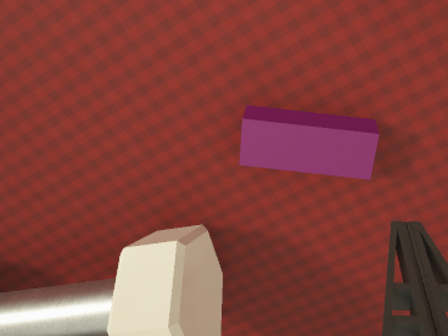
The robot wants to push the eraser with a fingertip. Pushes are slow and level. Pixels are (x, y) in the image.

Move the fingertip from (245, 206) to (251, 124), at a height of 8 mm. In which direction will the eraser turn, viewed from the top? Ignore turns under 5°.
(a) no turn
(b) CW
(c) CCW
b
